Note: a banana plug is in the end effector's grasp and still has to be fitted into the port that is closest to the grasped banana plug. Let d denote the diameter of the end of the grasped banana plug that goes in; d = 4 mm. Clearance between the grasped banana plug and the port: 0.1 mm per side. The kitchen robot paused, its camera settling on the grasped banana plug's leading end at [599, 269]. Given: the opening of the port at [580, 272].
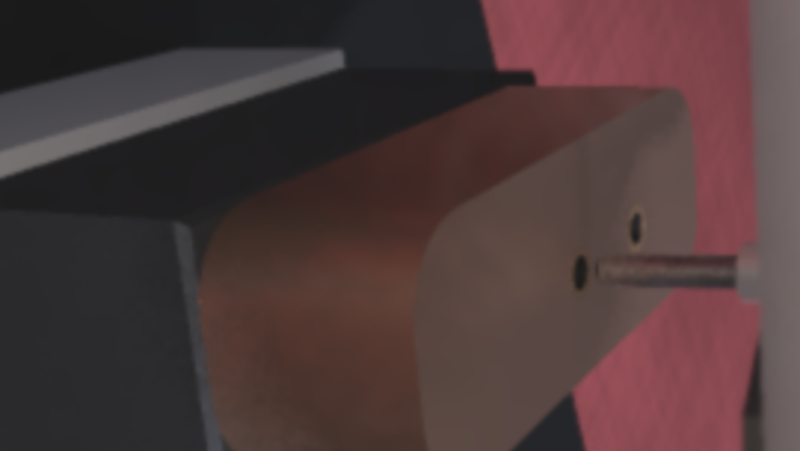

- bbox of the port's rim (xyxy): [573, 254, 587, 290]
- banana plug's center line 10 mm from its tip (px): [679, 271]
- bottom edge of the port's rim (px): [579, 290]
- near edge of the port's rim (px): [573, 272]
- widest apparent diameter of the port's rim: 36 px
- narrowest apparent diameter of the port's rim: 14 px
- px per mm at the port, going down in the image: 8.5
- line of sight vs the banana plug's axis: 66.9°
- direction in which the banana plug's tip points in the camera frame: [-0.93, 0.01, 0.37]
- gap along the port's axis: 0.2 cm
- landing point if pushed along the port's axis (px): [587, 268]
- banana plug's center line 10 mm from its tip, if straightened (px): [679, 275]
